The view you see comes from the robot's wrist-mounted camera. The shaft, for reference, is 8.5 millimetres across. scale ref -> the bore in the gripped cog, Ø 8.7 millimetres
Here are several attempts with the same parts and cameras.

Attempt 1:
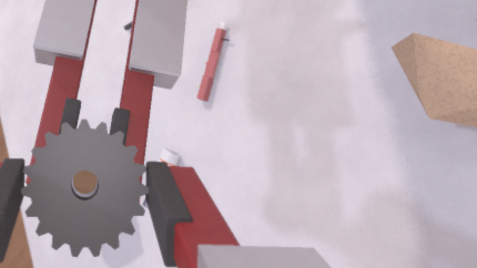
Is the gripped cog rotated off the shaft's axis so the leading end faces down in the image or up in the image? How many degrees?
0°
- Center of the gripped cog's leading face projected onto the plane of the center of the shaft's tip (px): [84, 181]

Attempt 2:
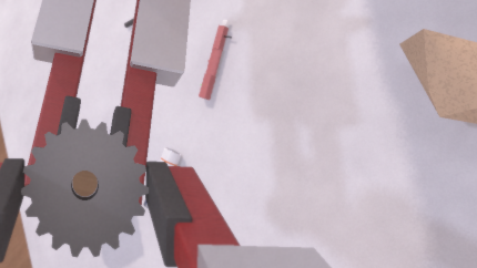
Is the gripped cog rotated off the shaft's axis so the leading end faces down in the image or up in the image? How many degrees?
0°
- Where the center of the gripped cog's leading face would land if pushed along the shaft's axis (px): [84, 182]

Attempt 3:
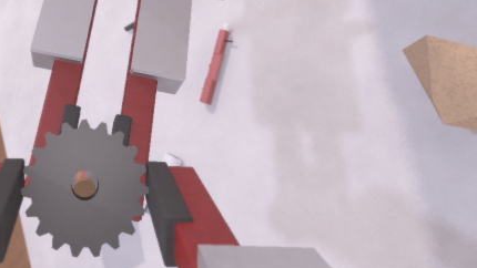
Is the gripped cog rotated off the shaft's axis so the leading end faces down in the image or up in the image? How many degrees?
0°
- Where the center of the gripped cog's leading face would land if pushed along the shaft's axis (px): [84, 182]

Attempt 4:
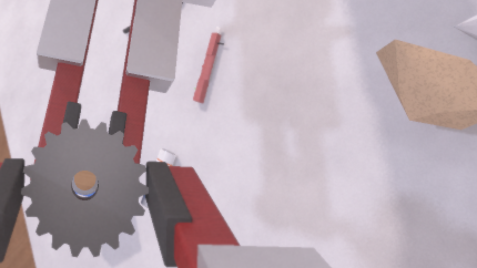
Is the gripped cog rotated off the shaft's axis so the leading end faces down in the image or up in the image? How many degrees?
0°
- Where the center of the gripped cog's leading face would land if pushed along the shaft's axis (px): [85, 178]

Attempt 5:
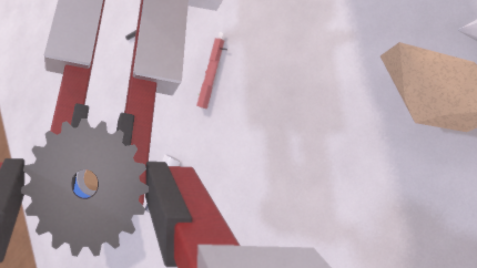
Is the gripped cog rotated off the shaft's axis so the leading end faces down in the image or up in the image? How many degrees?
Down, 2°
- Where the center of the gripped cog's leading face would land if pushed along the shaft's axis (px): [84, 179]

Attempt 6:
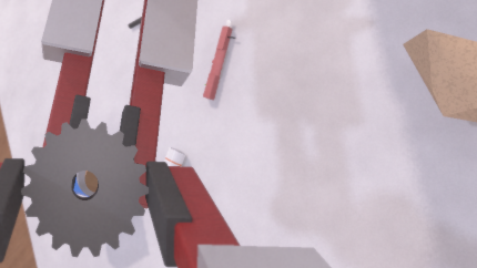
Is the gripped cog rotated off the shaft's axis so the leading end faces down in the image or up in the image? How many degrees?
0°
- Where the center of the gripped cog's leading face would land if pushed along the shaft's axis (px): [84, 181]

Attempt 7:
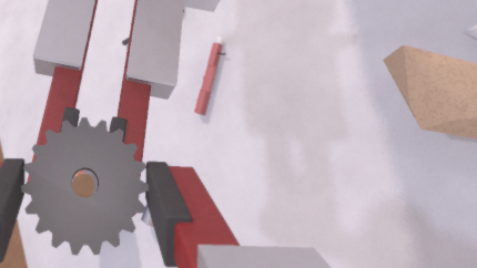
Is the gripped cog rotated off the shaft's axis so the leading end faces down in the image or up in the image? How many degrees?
Down, 4°
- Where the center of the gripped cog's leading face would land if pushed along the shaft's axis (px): [84, 182]

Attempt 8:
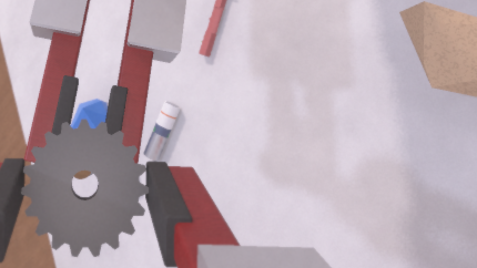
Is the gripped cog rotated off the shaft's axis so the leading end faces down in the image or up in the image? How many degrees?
Down, 9°
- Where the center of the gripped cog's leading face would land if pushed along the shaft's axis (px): [85, 176]
